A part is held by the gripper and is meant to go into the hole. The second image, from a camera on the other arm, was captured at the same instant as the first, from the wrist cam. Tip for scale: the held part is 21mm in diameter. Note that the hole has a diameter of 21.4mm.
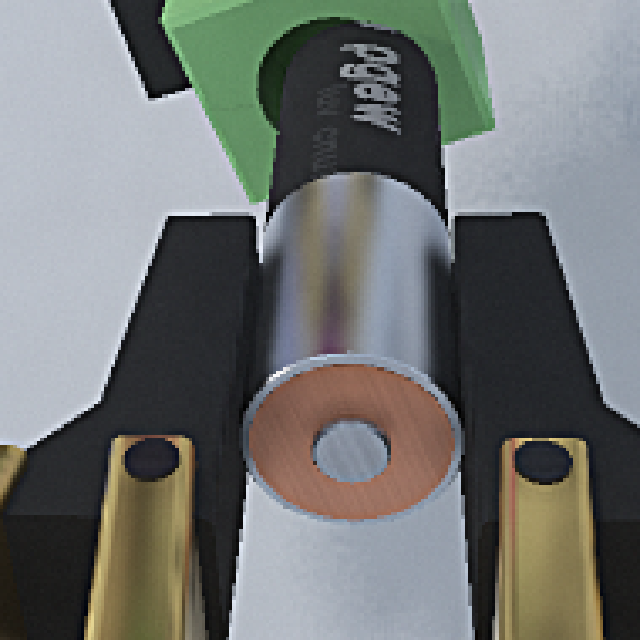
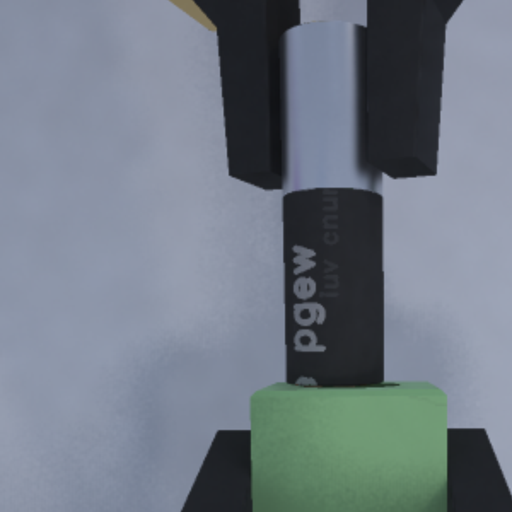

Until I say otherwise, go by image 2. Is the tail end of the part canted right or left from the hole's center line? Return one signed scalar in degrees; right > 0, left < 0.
0

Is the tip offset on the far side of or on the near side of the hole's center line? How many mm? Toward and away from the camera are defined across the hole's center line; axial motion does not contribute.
1.5 mm to the far side

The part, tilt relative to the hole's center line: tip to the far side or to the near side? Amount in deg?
1° to the far side

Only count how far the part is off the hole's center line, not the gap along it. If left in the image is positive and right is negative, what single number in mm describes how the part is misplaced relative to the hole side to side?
+3.1 mm

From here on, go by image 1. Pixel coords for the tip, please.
[360, 90]

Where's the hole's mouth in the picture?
[334, 87]

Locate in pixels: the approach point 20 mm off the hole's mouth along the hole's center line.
[331, 166]

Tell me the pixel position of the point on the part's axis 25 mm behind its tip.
[357, 187]

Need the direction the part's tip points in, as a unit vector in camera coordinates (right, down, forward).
[0.05, -0.50, 0.86]

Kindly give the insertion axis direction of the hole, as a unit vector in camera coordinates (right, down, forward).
[0.04, -0.52, 0.85]

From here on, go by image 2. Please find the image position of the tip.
[335, 383]

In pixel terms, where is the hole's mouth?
[350, 385]

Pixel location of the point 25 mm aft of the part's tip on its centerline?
[333, 264]

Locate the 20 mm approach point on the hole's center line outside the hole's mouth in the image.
[349, 290]

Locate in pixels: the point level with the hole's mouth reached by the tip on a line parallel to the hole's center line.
[335, 384]

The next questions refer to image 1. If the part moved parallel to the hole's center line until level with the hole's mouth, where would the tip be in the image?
[360, 89]
